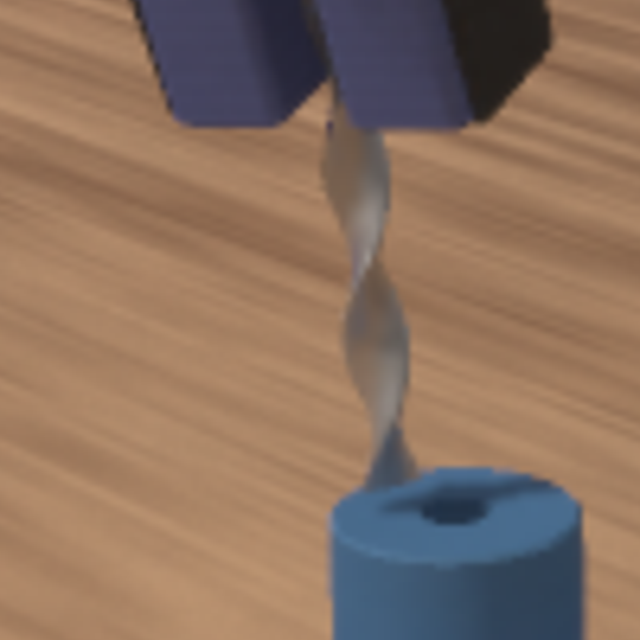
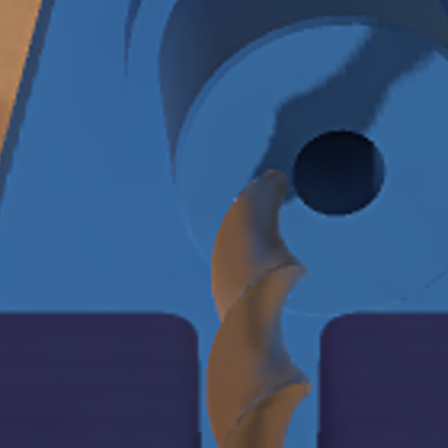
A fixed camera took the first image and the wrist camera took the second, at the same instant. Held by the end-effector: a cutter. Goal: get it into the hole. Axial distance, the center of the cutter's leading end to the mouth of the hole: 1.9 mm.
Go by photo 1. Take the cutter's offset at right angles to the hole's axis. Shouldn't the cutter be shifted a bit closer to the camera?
Yes
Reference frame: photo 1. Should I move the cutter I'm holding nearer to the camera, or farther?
I should move it nearer.
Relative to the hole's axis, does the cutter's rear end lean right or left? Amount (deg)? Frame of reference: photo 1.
left, 4 degrees
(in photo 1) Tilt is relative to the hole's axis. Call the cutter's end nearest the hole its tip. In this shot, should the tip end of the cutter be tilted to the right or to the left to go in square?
It should be tilted to the left.
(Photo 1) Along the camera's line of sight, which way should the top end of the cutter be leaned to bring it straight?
Toward the camera
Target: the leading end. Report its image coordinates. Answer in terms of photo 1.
(391, 482)
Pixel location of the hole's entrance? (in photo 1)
(455, 511)
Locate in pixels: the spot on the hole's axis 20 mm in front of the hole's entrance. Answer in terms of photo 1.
(446, 257)
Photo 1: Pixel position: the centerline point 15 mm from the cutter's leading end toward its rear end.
(369, 290)
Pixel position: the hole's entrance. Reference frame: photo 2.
(338, 173)
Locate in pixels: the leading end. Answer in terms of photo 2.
(259, 206)
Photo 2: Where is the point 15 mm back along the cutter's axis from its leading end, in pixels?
(259, 323)
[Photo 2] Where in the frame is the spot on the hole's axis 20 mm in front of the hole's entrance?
(387, 331)
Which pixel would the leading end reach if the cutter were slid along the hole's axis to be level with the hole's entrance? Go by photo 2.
(256, 193)
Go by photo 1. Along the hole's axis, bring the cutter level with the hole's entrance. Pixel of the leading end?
(392, 506)
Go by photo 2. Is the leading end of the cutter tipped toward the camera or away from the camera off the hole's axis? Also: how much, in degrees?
away, 2 degrees
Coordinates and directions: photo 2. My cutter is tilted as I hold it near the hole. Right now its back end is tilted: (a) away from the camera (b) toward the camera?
b
